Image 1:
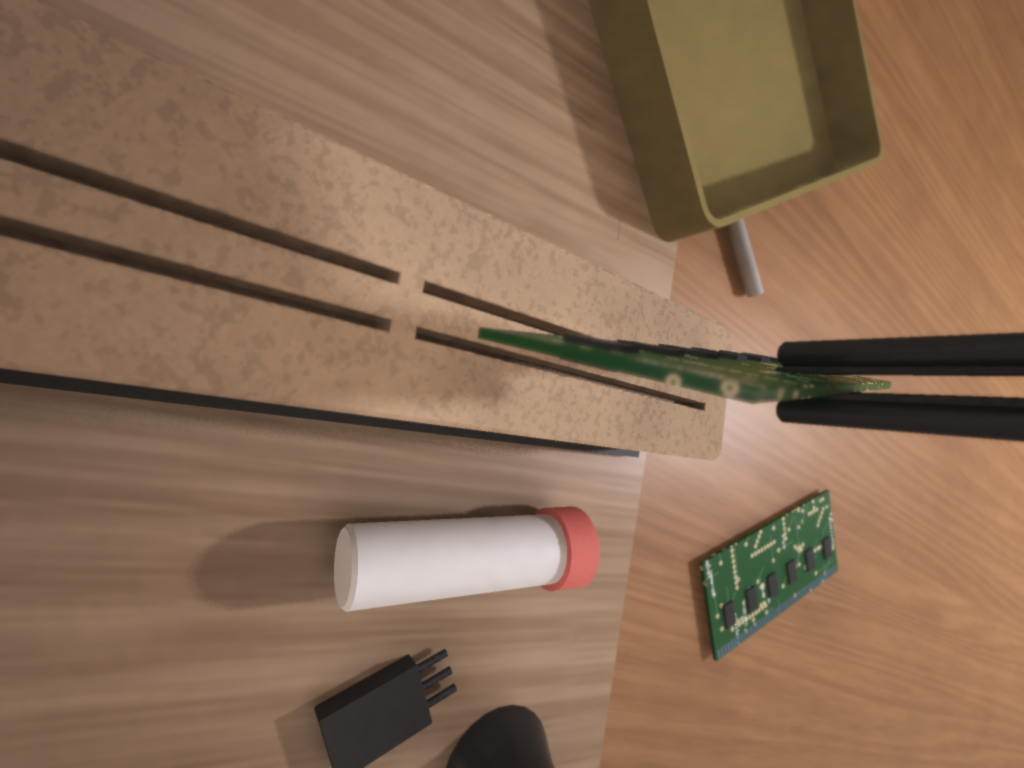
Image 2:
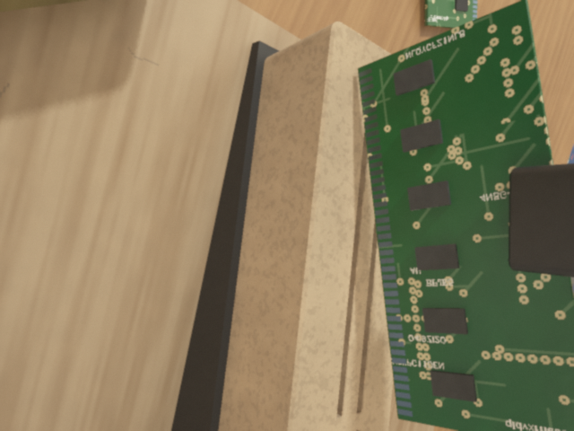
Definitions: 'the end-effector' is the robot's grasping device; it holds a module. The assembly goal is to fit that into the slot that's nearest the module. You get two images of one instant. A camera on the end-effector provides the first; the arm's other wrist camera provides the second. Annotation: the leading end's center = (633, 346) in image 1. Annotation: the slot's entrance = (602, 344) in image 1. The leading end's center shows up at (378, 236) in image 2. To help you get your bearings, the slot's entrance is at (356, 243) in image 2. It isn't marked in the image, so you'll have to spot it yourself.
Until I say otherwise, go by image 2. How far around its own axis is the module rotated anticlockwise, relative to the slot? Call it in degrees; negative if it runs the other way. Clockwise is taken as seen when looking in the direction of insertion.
+9
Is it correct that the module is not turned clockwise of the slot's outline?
Yes
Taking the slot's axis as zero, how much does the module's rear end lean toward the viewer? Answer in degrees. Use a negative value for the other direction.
-11
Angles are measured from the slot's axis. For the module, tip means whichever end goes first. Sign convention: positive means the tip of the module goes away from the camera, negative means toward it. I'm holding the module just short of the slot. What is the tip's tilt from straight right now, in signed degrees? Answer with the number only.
-11
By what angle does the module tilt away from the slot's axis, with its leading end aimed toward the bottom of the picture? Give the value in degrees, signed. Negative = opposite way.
+8
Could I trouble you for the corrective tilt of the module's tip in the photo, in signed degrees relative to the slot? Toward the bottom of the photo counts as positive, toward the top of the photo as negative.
-8°
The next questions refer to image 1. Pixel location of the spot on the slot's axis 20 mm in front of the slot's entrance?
(685, 341)
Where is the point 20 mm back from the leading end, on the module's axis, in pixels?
(729, 364)
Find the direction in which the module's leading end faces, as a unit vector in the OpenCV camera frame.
[-0.71, -0.21, 0.67]
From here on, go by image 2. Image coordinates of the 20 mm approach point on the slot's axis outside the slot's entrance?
(423, 247)
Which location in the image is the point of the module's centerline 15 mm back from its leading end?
(436, 230)
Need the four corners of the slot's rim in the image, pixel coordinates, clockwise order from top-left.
(369, 88), (373, 91), (343, 409), (337, 410)
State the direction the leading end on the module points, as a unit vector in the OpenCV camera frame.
[-0.76, 0.13, 0.64]
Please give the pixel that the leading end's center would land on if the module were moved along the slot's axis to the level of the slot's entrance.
(357, 235)
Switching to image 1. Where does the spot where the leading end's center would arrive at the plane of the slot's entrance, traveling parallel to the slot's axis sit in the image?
(608, 347)
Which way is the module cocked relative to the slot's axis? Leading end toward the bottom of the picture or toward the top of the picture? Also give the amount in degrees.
12° up
